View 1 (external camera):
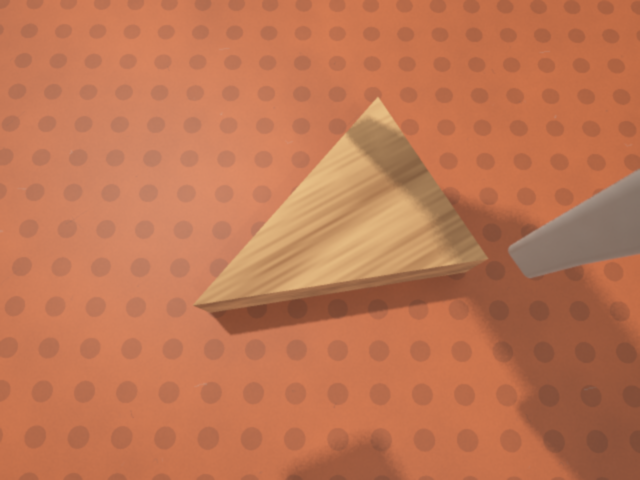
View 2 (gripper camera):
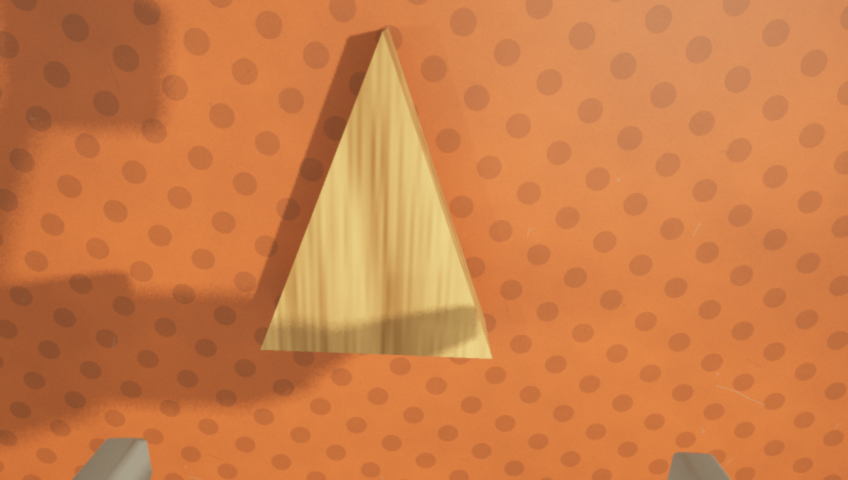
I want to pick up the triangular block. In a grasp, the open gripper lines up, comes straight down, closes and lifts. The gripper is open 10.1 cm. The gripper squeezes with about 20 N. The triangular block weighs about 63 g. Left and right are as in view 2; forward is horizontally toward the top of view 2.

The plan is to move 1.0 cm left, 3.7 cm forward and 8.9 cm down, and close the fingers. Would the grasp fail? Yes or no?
No

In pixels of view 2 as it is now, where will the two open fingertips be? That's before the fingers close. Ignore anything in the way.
[220, 159] and [546, 169]
